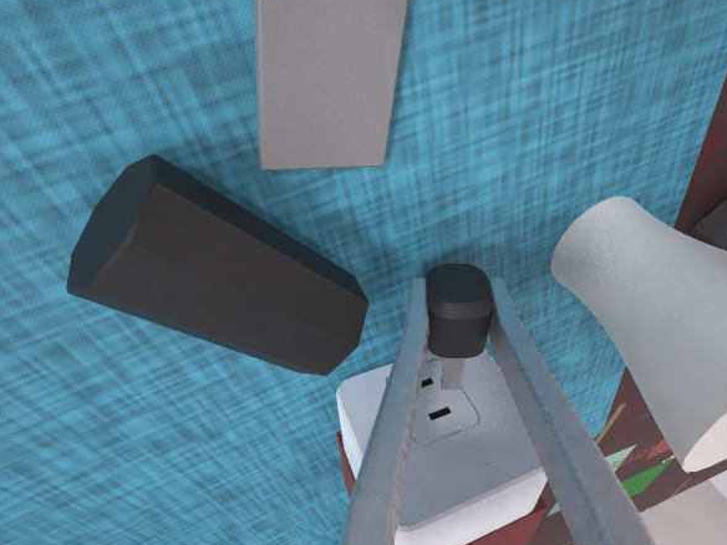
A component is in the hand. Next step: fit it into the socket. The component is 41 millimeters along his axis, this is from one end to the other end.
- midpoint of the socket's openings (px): x=431, y=398
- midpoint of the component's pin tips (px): x=448, y=372
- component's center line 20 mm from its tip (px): x=453, y=333
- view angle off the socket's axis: 34 deg
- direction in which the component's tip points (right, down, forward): [0.00, 0.74, 0.67]
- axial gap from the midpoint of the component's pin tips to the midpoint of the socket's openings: 5.1 mm
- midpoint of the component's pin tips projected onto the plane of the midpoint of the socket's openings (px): x=447, y=381
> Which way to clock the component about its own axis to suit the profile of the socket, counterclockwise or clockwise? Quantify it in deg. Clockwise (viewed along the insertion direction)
23 deg counterclockwise
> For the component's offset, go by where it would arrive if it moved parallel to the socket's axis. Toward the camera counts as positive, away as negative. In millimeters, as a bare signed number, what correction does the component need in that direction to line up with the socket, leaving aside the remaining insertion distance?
7.6
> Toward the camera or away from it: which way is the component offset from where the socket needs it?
Away
